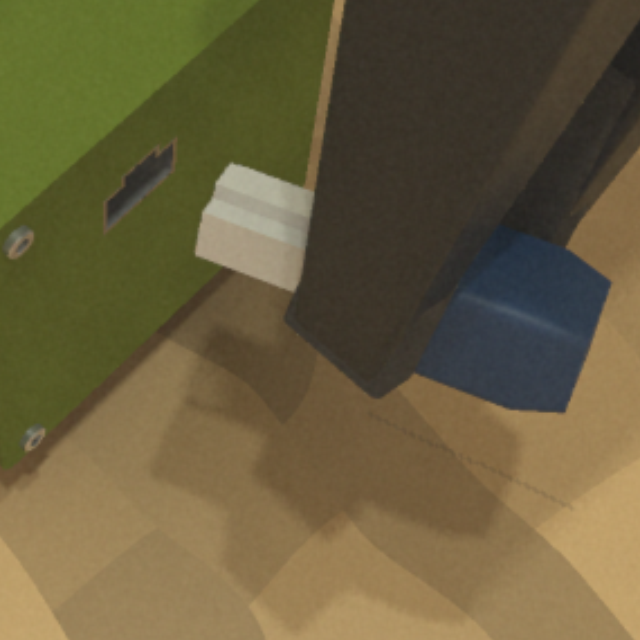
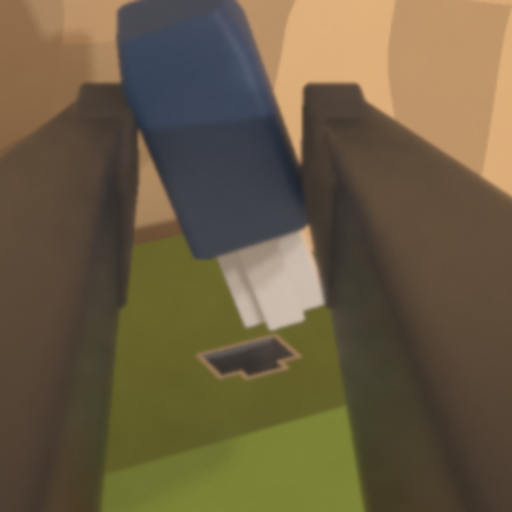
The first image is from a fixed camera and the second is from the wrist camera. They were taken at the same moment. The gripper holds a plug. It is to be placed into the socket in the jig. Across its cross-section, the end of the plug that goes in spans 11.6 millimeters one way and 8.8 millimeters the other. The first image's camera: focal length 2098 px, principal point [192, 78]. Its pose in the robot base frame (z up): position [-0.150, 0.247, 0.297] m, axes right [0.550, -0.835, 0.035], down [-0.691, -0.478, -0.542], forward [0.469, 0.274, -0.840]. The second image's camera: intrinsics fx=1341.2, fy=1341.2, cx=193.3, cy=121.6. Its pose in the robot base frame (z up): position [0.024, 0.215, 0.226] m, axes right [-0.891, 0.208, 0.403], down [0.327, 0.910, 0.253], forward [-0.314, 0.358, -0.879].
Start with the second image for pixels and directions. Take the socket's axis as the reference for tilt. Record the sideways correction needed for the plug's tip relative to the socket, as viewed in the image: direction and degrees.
Left, 16°

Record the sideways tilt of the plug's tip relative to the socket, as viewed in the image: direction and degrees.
Right, 16°

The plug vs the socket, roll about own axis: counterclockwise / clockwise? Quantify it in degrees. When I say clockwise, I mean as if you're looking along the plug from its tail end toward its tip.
clockwise, 24°

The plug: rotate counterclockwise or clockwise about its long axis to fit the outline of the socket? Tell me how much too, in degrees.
counterclockwise, 24°

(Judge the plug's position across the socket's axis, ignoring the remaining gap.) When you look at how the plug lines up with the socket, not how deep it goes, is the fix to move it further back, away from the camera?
Yes

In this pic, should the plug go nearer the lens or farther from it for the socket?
Farther

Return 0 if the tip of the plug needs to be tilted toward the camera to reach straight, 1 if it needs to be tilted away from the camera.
0

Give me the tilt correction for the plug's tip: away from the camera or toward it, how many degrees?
Toward the camera, 12°
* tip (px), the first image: [215, 208]
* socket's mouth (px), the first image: [139, 186]
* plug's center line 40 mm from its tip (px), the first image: [524, 323]
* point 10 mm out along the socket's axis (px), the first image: [195, 233]
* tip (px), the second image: [283, 302]
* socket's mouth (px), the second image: [248, 355]
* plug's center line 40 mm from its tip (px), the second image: [189, 61]
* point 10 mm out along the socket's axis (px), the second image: [245, 295]
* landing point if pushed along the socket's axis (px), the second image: [287, 387]
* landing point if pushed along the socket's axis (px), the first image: [137, 144]
